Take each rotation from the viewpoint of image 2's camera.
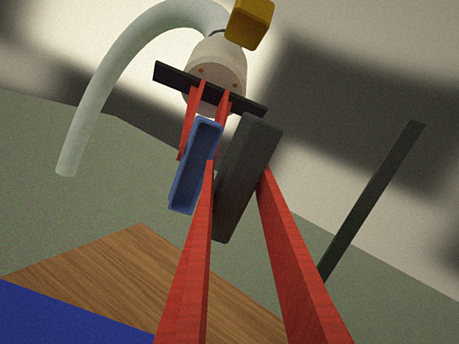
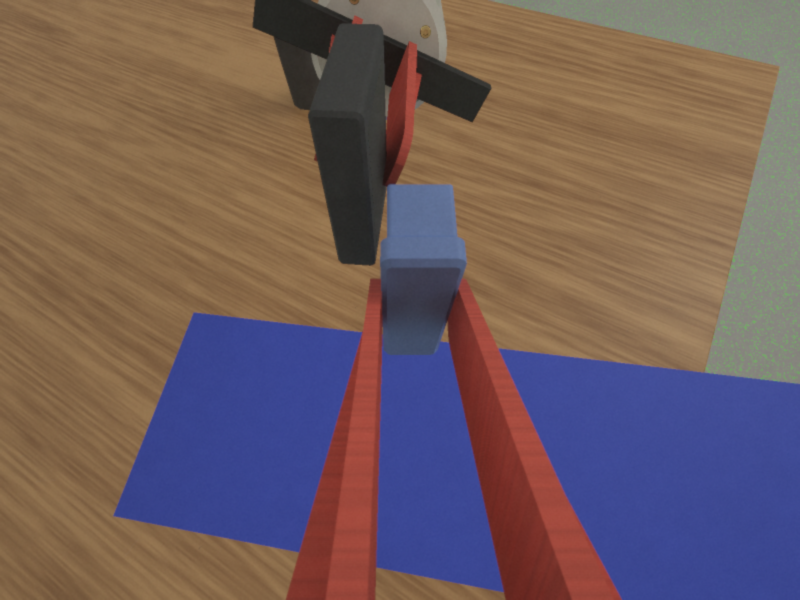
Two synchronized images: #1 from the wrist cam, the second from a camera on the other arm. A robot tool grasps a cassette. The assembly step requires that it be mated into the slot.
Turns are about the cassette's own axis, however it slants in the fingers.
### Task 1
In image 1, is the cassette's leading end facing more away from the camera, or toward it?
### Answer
away
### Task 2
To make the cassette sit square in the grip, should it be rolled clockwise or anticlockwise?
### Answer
clockwise
